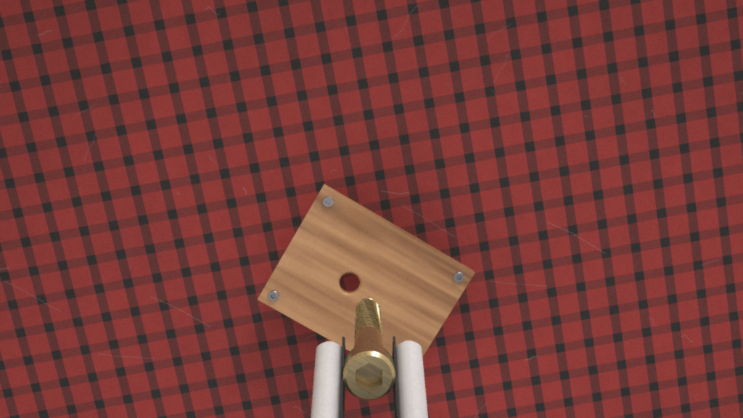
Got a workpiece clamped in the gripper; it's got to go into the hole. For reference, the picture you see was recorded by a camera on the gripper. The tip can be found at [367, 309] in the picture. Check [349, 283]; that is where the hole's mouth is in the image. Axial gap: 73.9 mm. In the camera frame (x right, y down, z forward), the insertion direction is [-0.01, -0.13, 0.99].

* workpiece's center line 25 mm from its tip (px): [368, 336]
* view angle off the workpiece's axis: 18°
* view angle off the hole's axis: 15°
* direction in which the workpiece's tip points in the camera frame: [-0.01, -0.14, 0.99]
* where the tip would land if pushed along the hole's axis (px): [367, 259]

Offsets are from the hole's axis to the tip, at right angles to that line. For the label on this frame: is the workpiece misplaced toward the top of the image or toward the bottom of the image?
Top

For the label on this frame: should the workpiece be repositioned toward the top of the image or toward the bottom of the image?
Bottom

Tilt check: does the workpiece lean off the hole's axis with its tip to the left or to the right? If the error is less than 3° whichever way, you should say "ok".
ok

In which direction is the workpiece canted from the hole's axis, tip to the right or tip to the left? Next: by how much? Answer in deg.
0°
